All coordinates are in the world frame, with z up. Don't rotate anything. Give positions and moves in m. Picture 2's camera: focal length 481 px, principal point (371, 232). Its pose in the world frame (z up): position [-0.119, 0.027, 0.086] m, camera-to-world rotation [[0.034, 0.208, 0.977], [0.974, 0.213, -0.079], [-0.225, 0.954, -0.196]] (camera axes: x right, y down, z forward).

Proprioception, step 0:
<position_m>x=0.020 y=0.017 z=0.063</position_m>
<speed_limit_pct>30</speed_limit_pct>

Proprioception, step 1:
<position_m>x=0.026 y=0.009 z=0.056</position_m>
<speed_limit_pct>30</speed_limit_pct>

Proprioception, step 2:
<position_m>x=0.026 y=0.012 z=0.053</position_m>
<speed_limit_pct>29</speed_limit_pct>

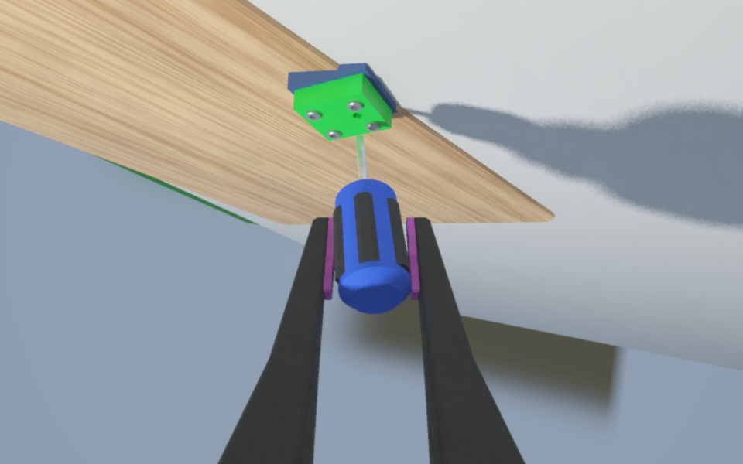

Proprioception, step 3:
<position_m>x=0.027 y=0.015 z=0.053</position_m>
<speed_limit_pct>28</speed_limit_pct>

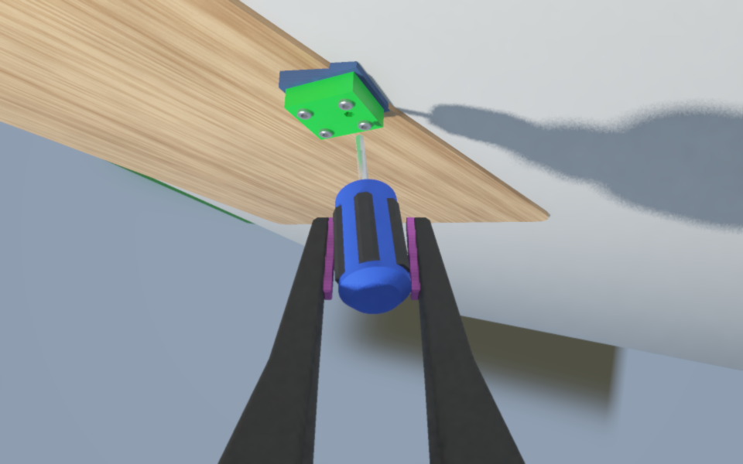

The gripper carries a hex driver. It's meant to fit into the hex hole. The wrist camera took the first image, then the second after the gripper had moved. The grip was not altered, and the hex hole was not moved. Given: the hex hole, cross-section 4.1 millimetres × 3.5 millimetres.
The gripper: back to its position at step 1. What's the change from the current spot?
x=-0.001 y=-0.006 z=0.003
